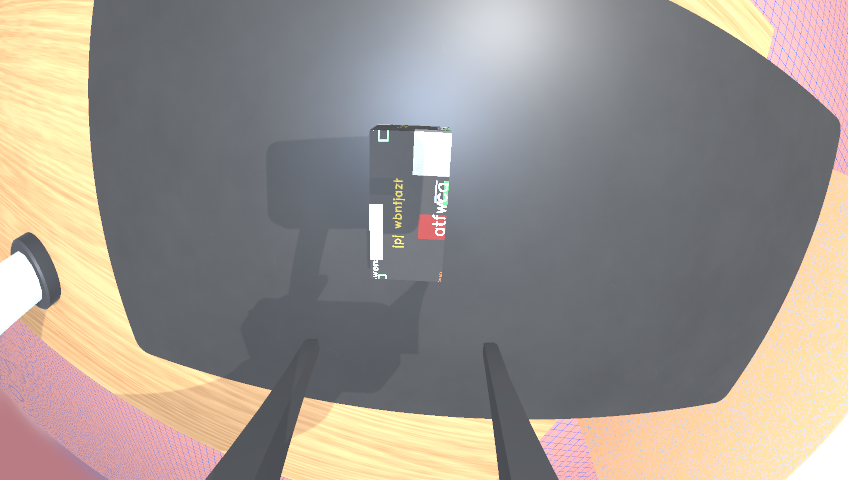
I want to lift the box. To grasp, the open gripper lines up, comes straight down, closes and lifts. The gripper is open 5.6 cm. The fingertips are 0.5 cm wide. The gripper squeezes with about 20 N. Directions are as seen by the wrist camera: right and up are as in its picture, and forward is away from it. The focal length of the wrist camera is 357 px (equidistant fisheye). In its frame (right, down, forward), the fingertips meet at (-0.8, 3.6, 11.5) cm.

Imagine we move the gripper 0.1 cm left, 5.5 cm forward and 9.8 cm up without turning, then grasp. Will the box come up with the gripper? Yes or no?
No

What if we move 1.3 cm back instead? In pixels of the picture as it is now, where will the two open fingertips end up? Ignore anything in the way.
(307, 354) and (489, 359)

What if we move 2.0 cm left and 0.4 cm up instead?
(266, 328) and (423, 335)

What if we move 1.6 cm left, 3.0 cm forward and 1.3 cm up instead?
(301, 293) and (432, 296)

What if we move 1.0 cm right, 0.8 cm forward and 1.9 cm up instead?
(349, 286) and (508, 286)

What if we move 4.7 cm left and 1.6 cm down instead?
(210, 371) and (345, 388)

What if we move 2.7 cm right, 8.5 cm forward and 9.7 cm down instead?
(409, 448) and (496, 446)

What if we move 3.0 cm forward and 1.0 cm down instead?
(339, 346) and (471, 348)
